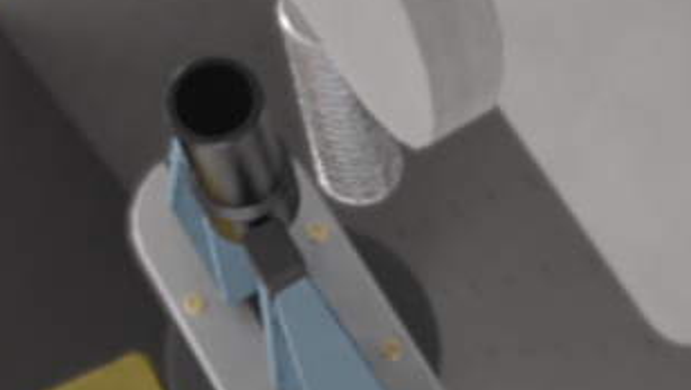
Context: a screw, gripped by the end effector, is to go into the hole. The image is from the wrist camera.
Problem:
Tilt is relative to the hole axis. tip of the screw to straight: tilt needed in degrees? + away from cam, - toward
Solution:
+6°

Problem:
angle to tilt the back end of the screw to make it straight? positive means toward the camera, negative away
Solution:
+6°

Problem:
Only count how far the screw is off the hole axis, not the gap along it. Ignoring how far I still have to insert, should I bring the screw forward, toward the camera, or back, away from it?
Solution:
I should bring it back.

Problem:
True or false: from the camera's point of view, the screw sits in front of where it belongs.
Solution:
True

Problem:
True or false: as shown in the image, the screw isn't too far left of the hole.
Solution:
True

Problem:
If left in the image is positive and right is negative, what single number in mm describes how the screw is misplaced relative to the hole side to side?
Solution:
-15.2 mm

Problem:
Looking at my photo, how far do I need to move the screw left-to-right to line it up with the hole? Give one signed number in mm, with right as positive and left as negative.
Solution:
-15.2 mm
